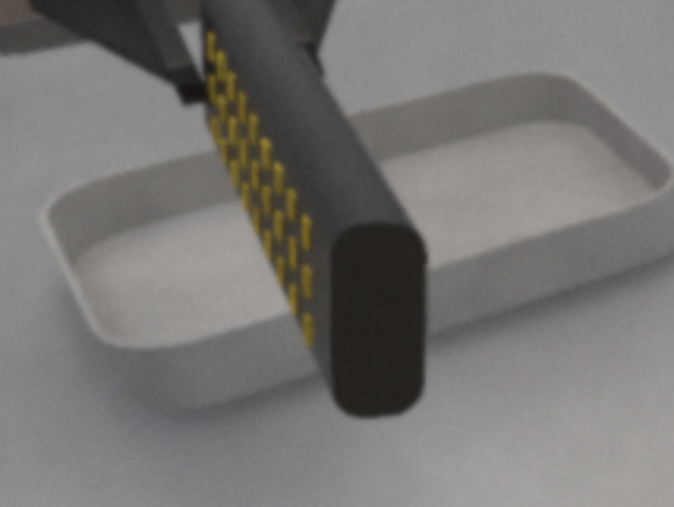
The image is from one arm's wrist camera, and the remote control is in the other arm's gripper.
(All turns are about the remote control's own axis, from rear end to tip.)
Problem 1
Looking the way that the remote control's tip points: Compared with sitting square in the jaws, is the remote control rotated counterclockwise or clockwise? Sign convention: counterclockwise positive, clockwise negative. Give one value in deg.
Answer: 17
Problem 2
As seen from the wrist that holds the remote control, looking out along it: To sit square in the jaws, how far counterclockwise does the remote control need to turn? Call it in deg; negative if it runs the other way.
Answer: -17
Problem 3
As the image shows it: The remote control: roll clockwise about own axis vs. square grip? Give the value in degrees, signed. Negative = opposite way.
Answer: 17
